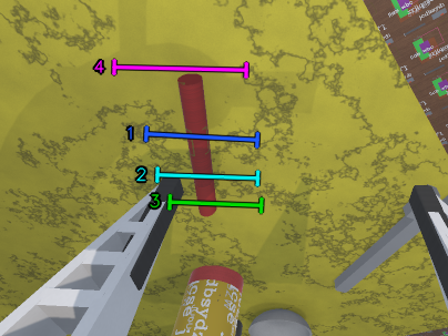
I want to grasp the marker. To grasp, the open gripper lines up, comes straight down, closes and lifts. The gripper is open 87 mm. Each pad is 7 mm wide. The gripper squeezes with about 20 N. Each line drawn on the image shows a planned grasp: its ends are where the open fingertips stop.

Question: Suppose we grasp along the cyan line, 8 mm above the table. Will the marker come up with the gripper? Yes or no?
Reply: Yes
